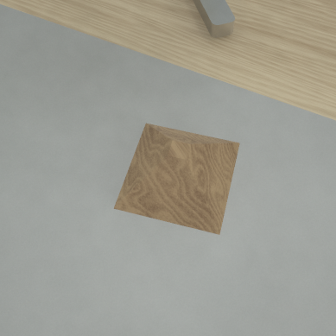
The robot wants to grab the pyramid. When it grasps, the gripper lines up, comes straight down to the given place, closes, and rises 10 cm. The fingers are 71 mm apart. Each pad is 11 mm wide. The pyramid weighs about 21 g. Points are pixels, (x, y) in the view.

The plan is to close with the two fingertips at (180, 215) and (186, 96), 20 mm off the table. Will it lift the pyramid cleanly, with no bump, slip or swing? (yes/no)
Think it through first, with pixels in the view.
Way in: clear.
The fingers overlap it by 5 mm from their tips.
They meet a corner or a slope.
That's too steep for friction to hold.
Answer: no
